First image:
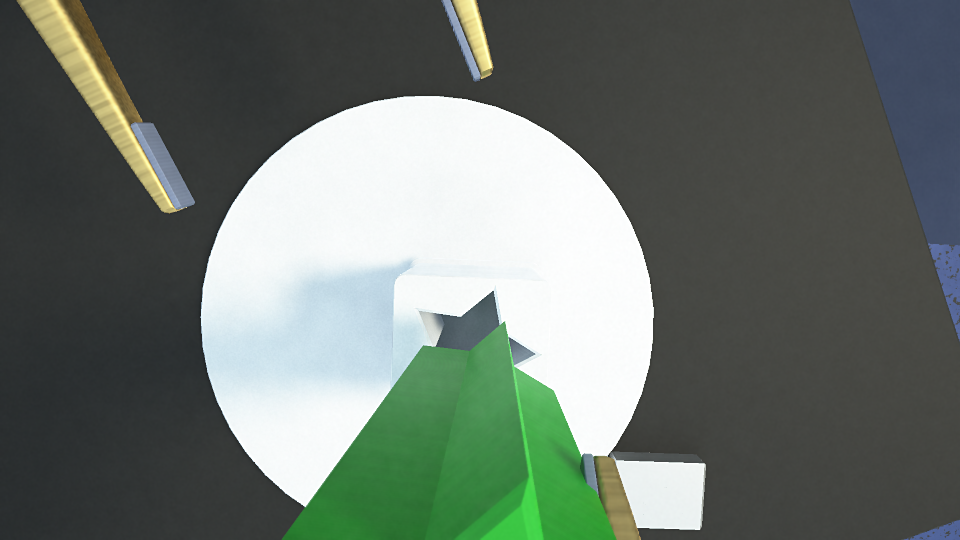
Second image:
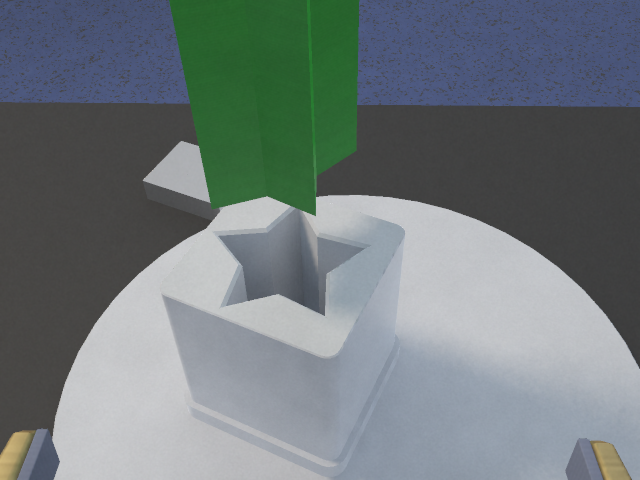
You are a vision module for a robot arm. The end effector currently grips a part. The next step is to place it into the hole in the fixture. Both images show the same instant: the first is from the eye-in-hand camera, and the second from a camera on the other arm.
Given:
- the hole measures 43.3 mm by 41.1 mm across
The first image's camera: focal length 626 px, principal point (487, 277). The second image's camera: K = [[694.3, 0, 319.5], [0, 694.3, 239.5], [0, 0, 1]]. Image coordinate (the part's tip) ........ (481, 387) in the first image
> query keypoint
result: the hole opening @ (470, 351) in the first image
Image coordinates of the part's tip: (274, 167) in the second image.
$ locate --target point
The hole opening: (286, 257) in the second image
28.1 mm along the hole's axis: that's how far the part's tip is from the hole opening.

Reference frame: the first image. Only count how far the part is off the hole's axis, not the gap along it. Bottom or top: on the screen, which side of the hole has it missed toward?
bottom
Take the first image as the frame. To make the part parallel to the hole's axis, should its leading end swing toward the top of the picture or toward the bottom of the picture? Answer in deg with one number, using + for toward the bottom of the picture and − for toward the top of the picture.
-3
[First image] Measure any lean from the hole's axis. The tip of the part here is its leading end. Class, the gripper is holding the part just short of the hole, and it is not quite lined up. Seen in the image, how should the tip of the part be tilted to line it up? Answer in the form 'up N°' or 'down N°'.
up 3°
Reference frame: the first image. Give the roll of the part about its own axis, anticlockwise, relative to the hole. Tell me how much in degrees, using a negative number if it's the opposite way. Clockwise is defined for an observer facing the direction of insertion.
+1
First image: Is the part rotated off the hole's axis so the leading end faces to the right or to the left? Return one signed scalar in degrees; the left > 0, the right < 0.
-1
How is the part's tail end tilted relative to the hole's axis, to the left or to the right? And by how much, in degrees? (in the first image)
1° left
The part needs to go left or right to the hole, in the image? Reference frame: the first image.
Left
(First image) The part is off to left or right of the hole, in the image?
Right
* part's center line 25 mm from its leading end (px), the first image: (479, 409)
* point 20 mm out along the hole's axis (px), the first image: (468, 365)
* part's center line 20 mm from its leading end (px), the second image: (268, 105)
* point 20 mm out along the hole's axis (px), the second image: (282, 206)
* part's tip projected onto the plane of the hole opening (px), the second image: (281, 241)
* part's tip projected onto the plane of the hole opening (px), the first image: (482, 366)
